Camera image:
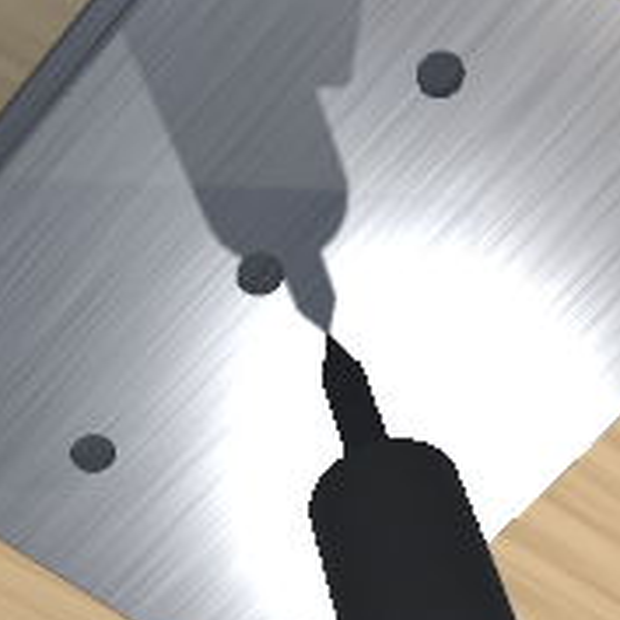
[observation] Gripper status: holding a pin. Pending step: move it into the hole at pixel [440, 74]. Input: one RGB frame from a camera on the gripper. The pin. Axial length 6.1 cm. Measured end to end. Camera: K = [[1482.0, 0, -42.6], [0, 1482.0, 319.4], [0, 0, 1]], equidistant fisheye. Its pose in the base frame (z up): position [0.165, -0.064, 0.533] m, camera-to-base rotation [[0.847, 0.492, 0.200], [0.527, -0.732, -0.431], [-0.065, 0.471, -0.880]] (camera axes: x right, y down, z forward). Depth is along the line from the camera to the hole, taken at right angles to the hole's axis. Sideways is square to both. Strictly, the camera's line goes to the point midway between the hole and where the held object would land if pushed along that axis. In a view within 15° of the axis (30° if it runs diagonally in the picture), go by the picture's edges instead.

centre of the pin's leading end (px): [329, 336]
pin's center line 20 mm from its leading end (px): [385, 501]
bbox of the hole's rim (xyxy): [416, 50, 465, 98]
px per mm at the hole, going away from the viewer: 12.4
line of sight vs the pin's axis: 37°
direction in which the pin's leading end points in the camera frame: [0.00, -0.56, 0.83]

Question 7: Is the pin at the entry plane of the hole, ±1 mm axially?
yes
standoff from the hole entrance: 0.2 mm
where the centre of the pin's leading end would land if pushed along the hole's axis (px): [328, 335]
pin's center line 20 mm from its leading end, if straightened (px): [372, 477]

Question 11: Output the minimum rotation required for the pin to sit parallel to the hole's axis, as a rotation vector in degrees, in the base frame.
[-3, -6, 0]

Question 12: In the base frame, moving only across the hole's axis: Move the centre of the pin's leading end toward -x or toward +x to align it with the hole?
-x

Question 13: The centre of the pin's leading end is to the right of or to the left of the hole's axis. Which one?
left

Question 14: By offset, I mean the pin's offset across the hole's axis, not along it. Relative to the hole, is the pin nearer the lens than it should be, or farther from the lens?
Farther

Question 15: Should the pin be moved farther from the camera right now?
No

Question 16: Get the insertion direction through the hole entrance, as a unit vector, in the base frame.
[0.00, 0.00, -1.00]

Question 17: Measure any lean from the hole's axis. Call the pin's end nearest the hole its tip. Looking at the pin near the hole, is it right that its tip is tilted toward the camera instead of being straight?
Yes
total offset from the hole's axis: 23.1 mm
